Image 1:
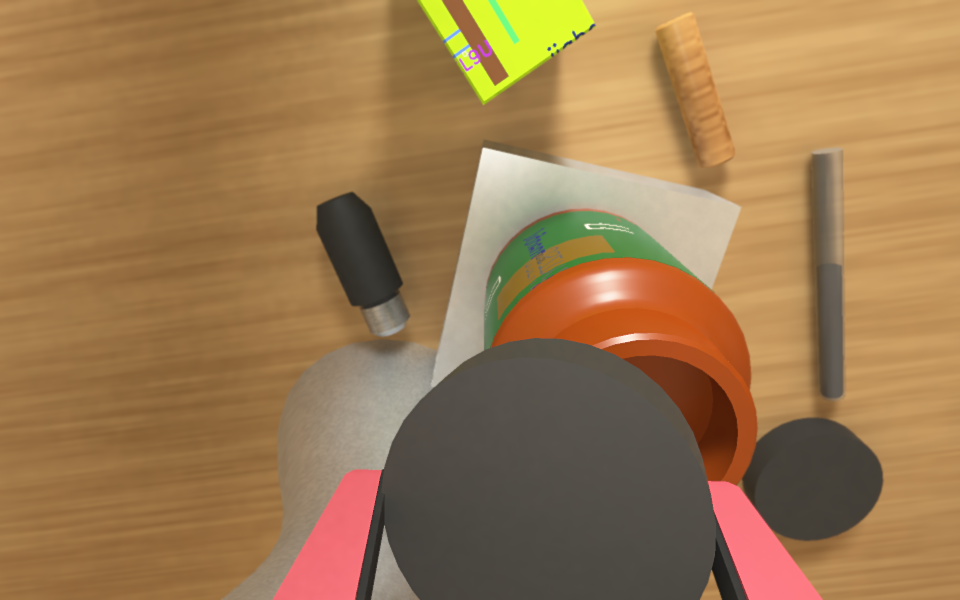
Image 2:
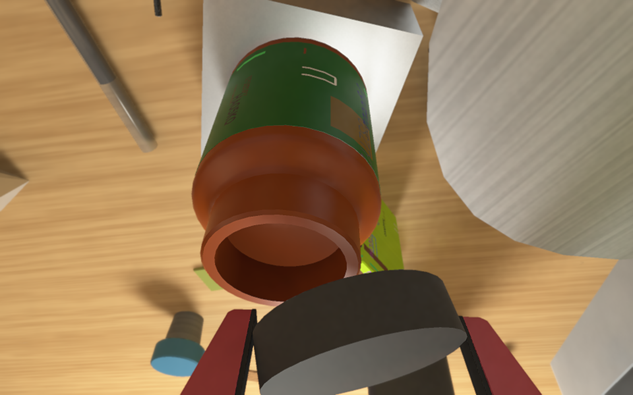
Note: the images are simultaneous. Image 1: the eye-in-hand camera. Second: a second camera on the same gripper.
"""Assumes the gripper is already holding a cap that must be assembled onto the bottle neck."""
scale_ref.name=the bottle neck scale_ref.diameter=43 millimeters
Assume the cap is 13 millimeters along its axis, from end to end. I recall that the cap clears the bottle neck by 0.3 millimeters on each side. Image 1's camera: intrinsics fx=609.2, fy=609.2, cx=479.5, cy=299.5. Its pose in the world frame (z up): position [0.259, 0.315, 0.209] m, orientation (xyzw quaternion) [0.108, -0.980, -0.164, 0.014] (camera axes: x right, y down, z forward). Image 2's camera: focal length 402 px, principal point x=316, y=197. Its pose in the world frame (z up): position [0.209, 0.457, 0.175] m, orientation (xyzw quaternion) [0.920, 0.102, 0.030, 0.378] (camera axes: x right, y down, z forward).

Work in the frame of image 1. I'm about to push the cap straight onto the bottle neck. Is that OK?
Not yet. Swing the cap's tail end 11° right and 13° to the far side, pivoting on its leading end. Move the cap 17 mm right and 7 mm to the far side. Then slide it straight on.
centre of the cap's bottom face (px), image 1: x=549, y=481
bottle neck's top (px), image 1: x=640, y=443
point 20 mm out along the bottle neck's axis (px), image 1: x=672, y=515
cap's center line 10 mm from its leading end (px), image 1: x=540, y=512
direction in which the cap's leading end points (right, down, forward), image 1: [0.25, -0.16, 0.95]
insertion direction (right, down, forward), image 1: [0.01, -0.32, 0.95]
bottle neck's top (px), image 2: x=280, y=267
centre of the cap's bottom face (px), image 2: x=349, y=316
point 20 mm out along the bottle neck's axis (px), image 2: x=273, y=338
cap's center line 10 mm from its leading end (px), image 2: x=361, y=357
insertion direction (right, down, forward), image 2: [0.02, -0.70, 0.71]
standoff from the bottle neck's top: 13 mm
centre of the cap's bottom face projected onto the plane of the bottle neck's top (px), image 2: x=348, y=270
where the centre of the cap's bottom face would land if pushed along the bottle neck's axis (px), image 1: x=542, y=437
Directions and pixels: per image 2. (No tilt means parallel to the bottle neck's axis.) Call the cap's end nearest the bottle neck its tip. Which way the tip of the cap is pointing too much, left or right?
It points too much to the left.
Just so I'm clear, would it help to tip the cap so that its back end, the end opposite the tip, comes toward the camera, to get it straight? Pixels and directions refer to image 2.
Yes
